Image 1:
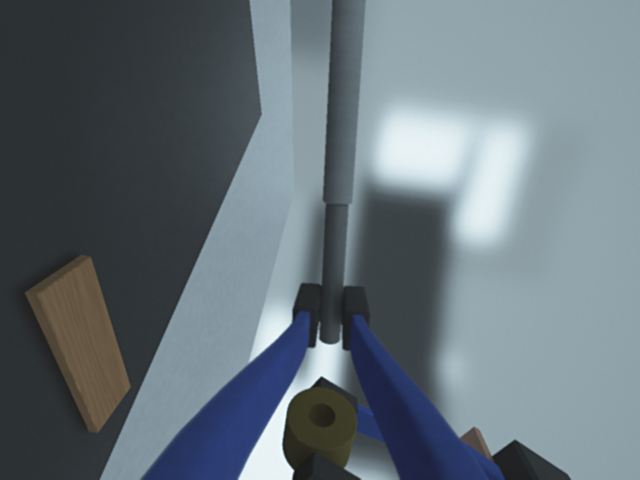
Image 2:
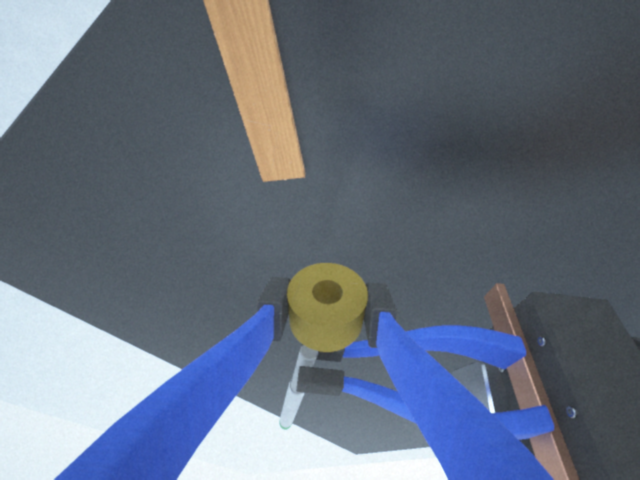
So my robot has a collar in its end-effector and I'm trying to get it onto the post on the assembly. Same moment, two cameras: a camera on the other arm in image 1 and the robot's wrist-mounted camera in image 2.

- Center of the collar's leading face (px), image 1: (322, 414)
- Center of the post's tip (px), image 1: (329, 340)
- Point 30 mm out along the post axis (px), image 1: (325, 403)
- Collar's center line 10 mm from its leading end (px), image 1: (318, 431)
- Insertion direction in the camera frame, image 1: [0.05, -0.98, -0.19]
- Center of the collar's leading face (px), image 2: (326, 318)
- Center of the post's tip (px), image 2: (309, 351)
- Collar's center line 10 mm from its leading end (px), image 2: (326, 303)
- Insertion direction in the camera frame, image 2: [-0.16, 0.65, 0.75]
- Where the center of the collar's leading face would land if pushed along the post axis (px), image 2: (314, 349)
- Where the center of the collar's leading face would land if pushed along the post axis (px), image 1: (326, 343)

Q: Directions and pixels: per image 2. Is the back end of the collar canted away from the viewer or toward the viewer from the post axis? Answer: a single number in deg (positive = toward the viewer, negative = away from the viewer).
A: -4

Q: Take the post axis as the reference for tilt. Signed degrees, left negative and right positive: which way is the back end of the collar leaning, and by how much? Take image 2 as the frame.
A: -9°

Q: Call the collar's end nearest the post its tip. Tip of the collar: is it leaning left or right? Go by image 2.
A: Right.

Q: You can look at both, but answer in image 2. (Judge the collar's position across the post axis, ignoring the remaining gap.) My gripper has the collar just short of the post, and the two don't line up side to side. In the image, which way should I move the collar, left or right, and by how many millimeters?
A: Left, 2 mm

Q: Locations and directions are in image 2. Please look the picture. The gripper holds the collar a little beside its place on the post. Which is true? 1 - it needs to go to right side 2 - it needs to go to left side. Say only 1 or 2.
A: 2

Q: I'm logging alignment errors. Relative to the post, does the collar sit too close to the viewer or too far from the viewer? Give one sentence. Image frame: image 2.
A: It sits too far from the viewer.

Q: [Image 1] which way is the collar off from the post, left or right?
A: left

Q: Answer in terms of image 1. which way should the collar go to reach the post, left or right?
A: right
